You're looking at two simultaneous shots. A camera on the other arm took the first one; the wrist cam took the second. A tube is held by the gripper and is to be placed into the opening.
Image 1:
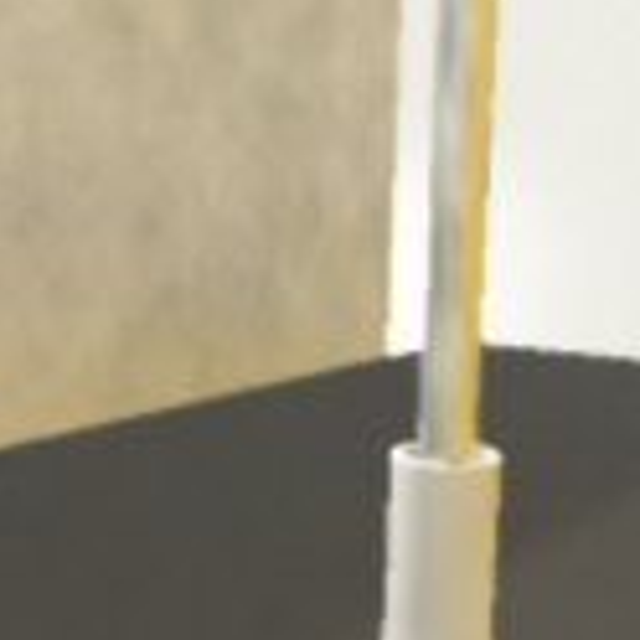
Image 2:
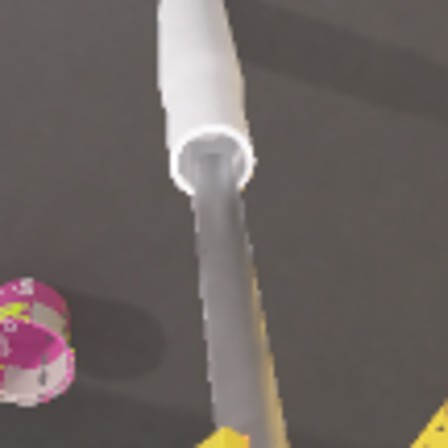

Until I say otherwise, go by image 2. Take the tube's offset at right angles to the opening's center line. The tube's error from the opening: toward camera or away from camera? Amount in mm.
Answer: Away from camera, 2.6 mm.
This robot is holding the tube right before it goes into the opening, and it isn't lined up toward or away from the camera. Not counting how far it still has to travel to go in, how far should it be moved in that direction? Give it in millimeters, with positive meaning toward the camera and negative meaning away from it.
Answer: +2.6 mm
